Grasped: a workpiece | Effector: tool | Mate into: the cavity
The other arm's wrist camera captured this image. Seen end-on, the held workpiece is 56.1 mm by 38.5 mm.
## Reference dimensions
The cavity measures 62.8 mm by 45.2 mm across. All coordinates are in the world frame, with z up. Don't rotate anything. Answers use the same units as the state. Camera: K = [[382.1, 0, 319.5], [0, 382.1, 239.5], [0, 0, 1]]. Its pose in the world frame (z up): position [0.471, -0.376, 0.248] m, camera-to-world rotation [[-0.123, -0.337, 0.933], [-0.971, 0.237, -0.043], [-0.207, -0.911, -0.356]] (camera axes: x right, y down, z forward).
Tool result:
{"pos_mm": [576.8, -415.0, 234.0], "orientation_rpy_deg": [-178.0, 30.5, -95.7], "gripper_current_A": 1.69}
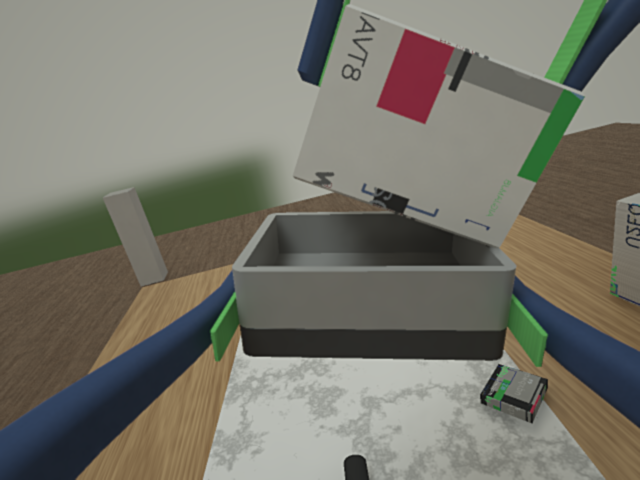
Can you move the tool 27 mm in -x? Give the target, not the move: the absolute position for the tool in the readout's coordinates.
[549.8, -415.0, 234.0]
